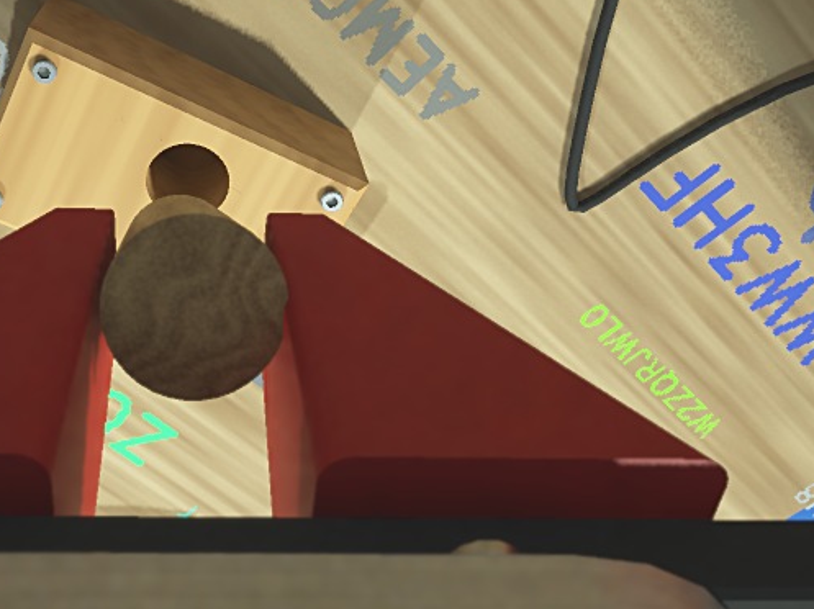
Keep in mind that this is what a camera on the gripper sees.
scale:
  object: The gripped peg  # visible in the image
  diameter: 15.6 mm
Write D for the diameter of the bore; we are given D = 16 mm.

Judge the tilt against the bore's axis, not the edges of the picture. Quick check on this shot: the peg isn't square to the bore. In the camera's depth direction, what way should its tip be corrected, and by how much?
Toward the camera, 25°
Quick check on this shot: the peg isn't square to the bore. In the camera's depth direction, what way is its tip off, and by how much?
Away from the camera, 25°
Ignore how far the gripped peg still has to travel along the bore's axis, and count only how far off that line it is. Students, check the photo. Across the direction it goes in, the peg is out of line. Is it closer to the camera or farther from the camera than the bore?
Closer
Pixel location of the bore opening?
[187, 182]
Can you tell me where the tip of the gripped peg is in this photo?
[179, 250]
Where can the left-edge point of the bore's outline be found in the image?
[145, 179]
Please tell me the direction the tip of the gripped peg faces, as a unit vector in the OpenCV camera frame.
[-0.09, -0.06, 0.99]
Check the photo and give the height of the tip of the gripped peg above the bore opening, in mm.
44.7
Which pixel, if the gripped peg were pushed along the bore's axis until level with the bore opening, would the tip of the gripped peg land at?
[188, 129]
